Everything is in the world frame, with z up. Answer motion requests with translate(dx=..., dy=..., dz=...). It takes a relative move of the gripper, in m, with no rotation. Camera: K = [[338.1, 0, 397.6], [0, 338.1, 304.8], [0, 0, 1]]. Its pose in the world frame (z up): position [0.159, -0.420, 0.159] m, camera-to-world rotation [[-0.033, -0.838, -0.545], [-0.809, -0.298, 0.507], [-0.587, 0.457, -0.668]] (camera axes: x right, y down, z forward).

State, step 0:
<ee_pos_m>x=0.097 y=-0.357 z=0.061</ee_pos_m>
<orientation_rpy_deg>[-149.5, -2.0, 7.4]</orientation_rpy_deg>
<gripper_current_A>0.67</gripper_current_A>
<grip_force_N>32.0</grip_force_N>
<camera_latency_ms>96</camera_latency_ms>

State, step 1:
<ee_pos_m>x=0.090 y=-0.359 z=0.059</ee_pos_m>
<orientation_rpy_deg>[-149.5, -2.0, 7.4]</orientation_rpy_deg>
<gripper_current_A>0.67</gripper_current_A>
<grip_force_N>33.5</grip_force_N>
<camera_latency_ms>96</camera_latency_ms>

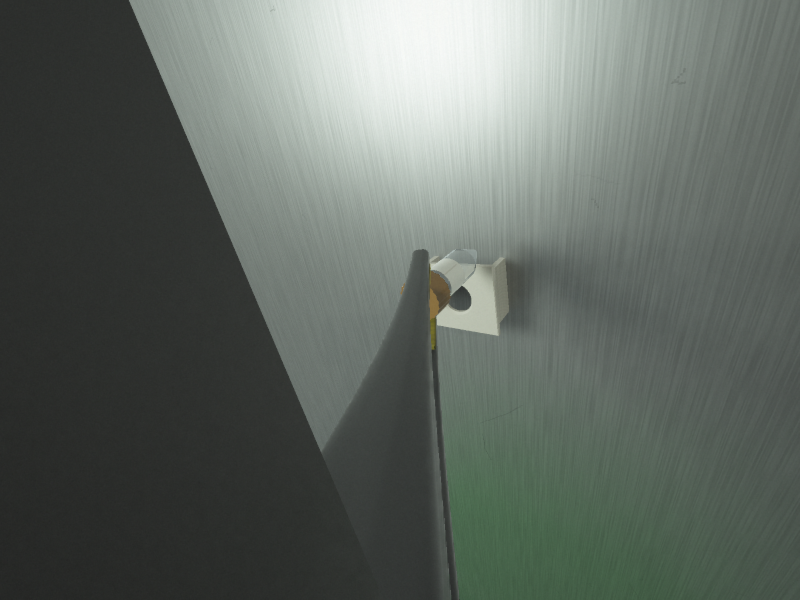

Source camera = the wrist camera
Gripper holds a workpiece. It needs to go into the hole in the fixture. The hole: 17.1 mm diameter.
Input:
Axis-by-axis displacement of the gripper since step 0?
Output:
x=-0.007 y=-0.002 z=-0.002
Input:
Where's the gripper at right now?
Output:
x=0.090 y=-0.359 z=0.059
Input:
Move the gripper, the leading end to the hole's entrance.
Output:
translate(dx=-0.029, dy=0.008, dz=-0.001)
